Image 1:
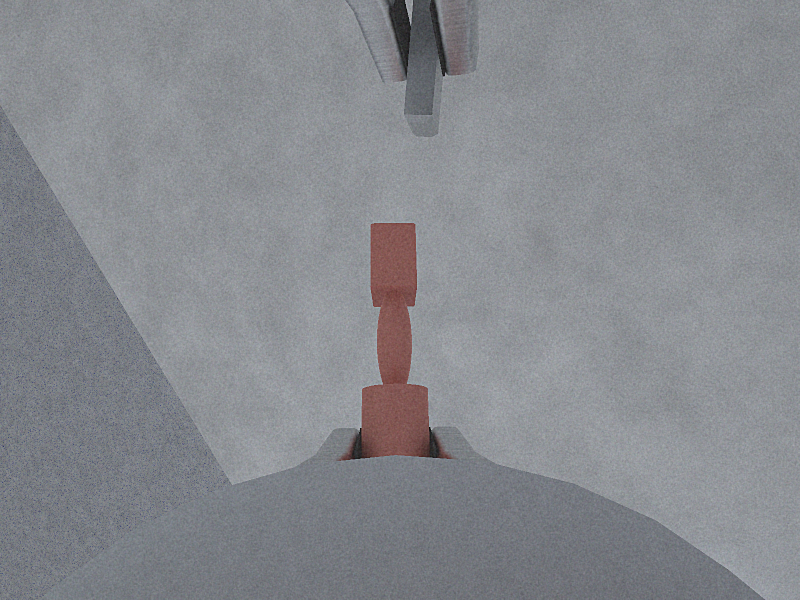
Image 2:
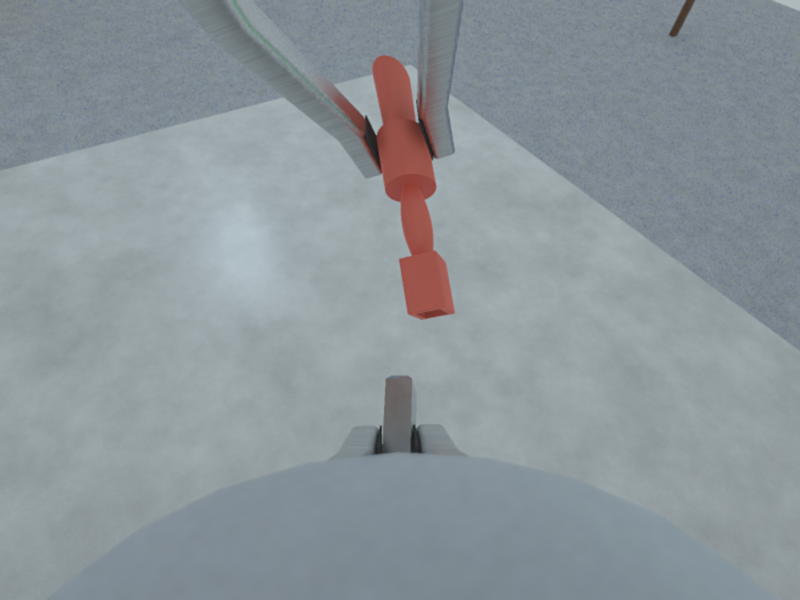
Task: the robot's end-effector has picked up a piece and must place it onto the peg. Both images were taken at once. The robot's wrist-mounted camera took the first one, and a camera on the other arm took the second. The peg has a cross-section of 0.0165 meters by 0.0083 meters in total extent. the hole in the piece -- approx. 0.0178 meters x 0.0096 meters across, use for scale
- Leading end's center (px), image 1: (393, 237)
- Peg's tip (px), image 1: (421, 129)
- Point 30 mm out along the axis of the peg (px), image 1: (413, 228)
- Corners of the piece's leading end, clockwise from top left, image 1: (370, 222), (415, 222), (413, 250), (373, 251)
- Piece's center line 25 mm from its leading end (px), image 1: (393, 307)
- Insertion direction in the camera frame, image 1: [0.08, -1.00, -0.04]
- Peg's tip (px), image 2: (402, 382)
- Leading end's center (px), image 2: (432, 314)
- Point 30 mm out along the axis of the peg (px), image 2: (404, 301)
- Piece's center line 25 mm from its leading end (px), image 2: (421, 251)
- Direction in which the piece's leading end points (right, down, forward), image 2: [0.16, 0.97, -0.18]
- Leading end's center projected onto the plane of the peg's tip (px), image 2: (432, 395)
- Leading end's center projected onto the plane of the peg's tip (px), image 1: (400, 143)

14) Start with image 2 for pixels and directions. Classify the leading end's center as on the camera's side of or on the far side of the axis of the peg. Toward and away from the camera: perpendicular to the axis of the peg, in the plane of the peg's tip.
Far side

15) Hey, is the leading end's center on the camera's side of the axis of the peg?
No

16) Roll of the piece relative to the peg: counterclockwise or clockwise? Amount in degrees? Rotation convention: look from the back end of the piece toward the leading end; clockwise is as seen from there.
10° clockwise

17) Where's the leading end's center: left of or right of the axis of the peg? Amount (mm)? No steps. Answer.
10.3 mm right

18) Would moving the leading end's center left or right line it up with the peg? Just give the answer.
Left

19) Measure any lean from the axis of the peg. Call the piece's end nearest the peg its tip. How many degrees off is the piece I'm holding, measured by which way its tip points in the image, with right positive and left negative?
10°

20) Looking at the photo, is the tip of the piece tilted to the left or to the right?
To the right.

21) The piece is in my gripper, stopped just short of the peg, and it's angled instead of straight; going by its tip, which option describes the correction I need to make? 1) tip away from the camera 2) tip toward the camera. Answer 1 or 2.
2

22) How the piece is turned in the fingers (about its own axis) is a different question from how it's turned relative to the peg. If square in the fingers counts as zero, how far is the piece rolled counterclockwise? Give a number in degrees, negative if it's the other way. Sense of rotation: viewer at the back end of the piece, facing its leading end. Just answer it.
0

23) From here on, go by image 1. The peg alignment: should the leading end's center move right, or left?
Right

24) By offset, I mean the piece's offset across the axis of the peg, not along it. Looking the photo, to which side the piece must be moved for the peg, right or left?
Right
